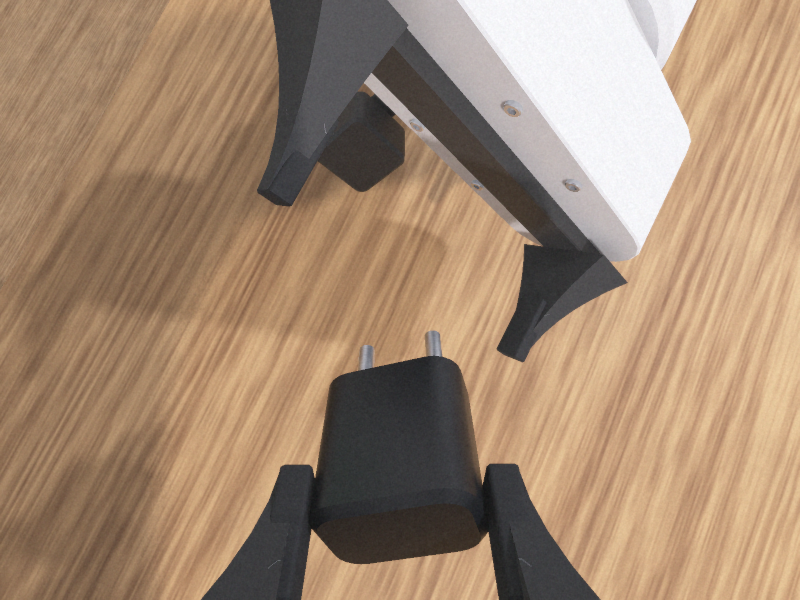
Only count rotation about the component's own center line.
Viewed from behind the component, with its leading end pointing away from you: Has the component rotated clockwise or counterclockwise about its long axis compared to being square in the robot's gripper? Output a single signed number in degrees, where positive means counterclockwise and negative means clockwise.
16
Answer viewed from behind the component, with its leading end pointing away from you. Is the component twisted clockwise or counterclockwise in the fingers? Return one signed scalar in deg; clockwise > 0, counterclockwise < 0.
-16
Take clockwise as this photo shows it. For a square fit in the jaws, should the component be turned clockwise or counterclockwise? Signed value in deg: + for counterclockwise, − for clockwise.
-16
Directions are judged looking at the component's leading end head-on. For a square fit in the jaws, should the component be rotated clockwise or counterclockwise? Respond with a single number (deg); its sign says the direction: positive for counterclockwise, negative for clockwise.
16
